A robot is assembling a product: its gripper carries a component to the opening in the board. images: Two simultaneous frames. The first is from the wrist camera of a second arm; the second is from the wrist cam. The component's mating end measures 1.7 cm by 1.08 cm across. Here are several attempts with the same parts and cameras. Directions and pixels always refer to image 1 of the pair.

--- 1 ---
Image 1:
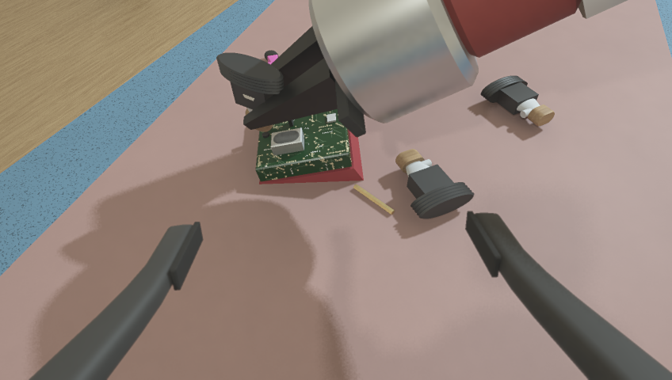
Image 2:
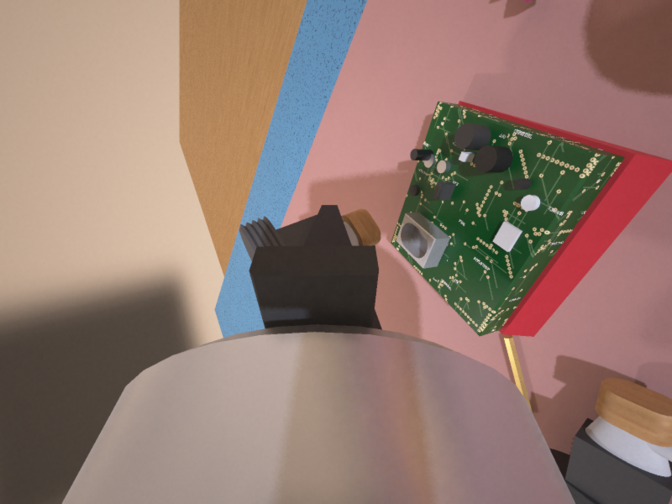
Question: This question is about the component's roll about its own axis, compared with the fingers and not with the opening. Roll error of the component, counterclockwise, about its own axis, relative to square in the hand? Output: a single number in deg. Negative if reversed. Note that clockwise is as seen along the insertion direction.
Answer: -28.2
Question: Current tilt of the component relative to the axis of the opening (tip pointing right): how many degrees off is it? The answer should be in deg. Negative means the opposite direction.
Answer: -7.2
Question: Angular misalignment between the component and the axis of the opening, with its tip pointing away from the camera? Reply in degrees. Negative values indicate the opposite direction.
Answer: 14.6
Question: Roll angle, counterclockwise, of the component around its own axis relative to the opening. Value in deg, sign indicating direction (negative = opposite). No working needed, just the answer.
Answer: -28.2

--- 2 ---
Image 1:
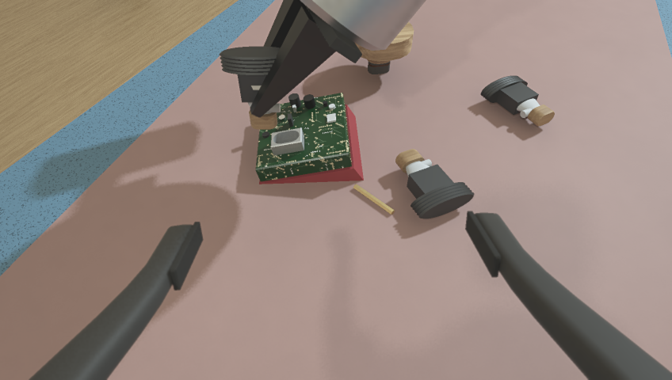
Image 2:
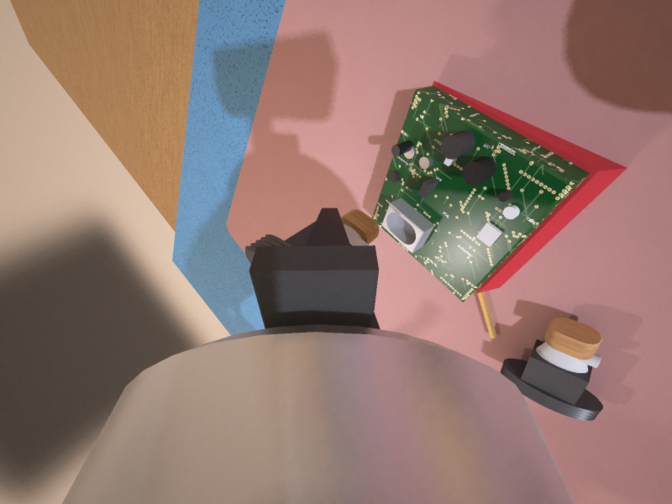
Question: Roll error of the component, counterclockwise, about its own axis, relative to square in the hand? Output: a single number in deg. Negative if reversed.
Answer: -15.3
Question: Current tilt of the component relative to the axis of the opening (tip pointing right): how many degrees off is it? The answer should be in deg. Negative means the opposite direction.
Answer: -11.6
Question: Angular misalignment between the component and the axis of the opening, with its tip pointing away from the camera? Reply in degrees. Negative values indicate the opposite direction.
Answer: -1.1
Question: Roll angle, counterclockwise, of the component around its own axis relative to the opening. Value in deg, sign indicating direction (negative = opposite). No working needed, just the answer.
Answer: -1.3

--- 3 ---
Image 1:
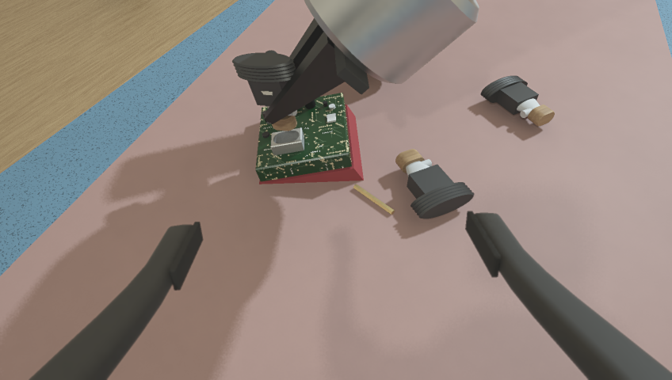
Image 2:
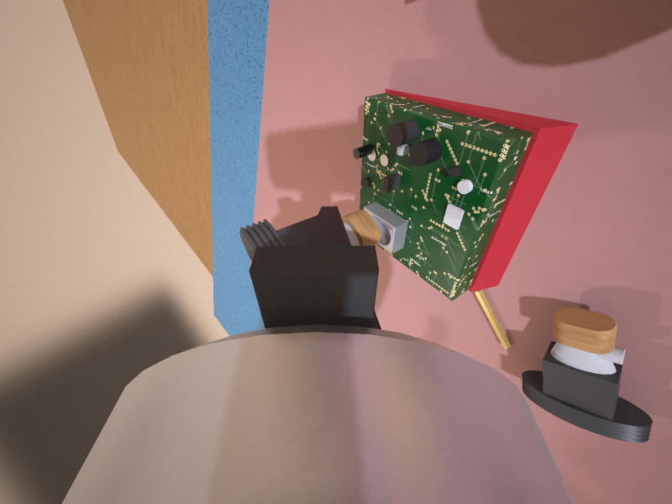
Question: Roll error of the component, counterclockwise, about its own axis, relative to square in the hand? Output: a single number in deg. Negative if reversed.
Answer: -23.5
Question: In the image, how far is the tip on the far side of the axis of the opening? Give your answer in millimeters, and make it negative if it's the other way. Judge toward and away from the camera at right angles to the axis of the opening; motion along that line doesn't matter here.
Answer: 4.6
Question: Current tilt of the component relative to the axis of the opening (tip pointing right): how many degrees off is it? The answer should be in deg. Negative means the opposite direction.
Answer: 0.7
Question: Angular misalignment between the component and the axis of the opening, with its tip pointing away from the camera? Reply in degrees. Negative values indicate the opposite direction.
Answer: -0.7
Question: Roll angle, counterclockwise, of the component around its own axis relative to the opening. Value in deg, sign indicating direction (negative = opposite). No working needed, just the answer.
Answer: -23.5

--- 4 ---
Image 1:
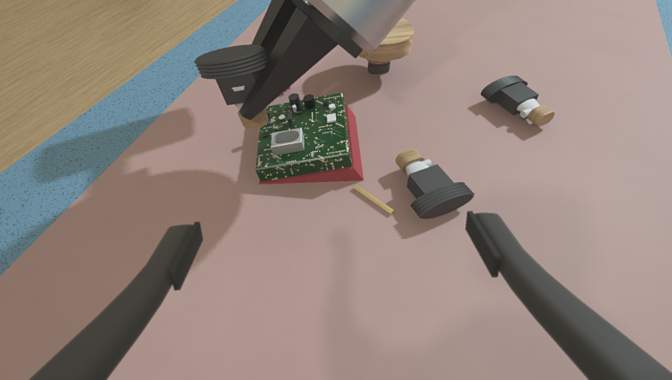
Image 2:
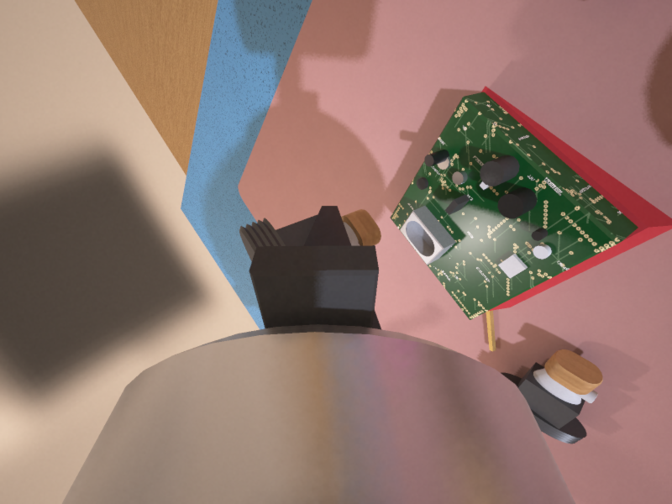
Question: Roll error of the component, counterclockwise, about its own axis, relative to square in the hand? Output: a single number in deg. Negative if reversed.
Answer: -24.4
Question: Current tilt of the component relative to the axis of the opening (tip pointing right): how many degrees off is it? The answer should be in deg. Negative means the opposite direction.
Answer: 0.0
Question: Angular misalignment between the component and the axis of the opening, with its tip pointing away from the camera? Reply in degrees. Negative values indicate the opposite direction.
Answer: 0.0
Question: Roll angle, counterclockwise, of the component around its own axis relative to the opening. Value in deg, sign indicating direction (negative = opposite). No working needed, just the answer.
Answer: -1.7

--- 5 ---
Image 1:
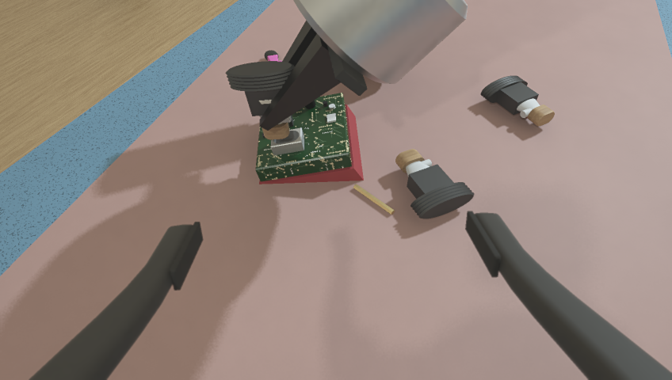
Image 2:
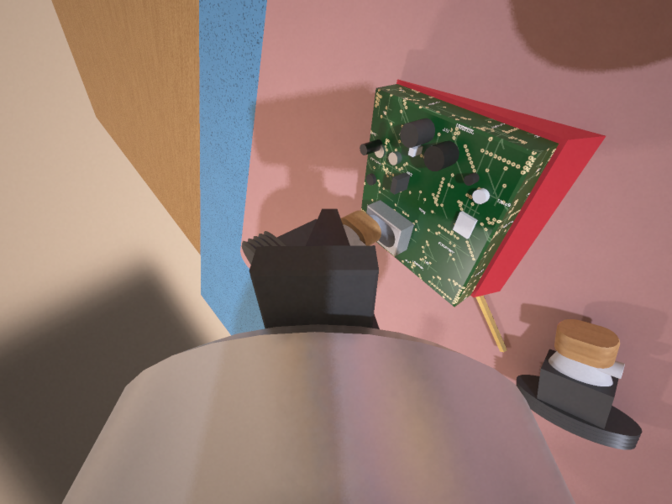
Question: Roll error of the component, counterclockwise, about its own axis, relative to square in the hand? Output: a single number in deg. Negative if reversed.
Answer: -9.7
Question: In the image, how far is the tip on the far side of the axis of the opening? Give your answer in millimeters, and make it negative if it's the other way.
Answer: 2.2
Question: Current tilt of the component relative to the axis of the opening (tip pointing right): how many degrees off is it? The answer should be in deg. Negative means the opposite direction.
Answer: -4.0
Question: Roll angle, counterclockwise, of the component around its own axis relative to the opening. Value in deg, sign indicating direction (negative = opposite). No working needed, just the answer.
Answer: -4.8
